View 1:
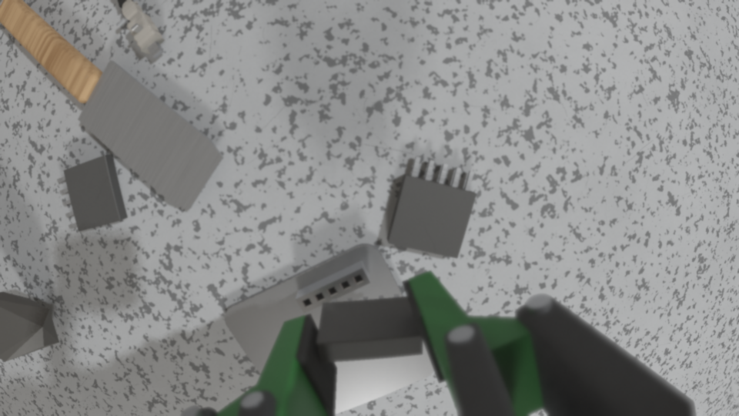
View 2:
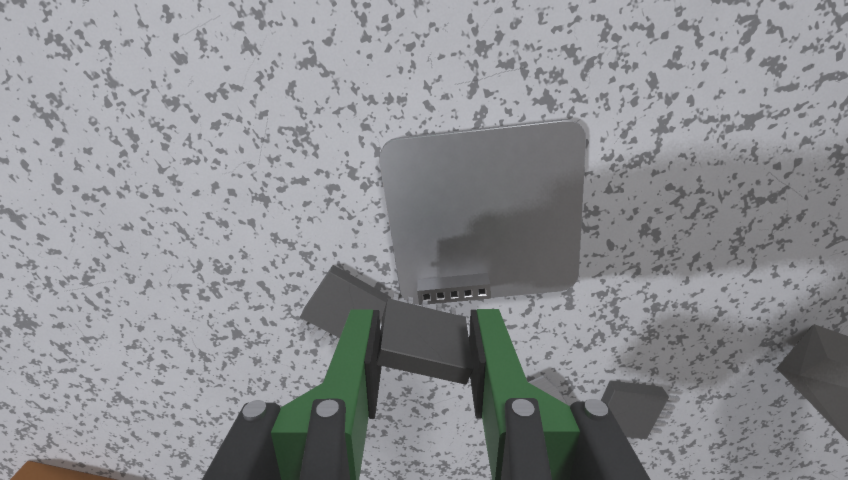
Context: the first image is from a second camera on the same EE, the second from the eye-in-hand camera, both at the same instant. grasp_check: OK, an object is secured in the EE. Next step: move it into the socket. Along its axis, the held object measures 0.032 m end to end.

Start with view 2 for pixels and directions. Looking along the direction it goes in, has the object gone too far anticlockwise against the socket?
No
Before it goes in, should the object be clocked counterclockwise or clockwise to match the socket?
counterclockwise
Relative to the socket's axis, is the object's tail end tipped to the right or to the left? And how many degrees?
0.0°
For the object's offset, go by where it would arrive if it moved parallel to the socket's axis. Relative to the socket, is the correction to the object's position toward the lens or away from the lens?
Away from the lens
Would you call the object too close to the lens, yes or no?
Yes
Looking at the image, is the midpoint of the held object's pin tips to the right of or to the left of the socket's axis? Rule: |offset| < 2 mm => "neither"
left
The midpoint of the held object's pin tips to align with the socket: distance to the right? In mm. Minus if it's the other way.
10.7
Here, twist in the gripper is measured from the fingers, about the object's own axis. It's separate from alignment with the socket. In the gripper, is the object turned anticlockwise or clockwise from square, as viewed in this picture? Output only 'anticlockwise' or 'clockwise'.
clockwise
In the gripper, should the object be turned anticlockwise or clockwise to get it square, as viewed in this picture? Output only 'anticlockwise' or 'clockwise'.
anticlockwise
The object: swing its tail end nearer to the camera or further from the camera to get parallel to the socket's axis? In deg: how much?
0.0°
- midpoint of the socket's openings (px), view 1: x=332, y=291
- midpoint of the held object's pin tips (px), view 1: x=365, y=298
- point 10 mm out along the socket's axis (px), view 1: x=331, y=303
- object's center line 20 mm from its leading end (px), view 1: x=368, y=328
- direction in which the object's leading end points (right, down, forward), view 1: [-0.05, -0.18, 0.98]
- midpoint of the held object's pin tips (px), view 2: x=424, y=302
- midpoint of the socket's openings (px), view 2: x=454, y=294
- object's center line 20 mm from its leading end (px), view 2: x=424, y=339
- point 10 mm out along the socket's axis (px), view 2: x=456, y=310
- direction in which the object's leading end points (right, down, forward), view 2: [0.00, -0.43, 0.90]
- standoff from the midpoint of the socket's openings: 9.2 mm
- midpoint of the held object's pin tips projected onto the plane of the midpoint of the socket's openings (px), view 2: x=424, y=288
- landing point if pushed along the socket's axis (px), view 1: x=364, y=288
